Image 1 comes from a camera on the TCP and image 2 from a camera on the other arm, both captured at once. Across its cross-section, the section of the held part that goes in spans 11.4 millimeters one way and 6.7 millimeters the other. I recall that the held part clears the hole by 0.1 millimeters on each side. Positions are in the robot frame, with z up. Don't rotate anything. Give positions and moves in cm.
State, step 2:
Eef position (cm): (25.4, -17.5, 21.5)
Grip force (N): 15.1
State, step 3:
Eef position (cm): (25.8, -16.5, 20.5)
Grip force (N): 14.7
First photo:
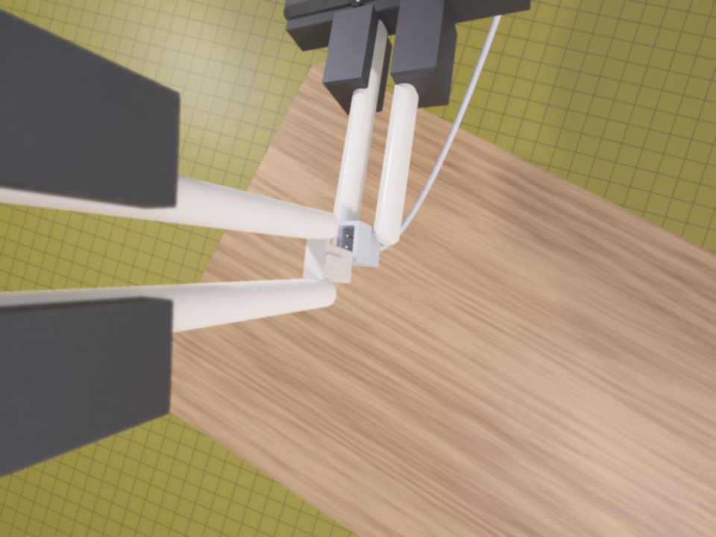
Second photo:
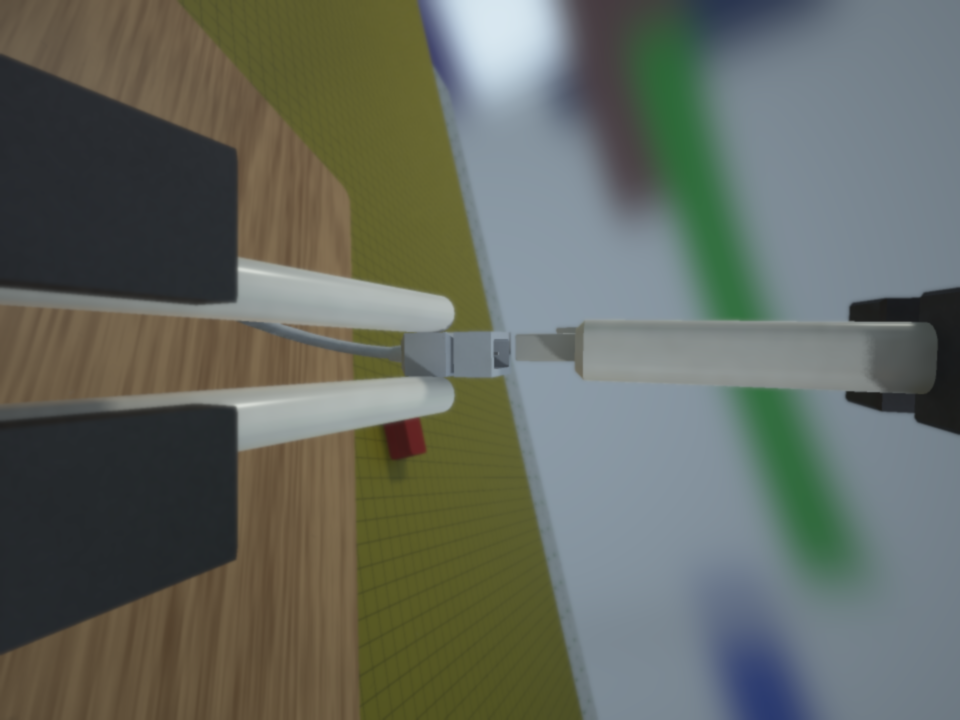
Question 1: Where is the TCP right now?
(25.8, -16.5, 20.5)
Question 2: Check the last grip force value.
14.7 N
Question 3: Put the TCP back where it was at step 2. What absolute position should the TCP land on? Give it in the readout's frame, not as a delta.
(25.4, -17.5, 21.5)
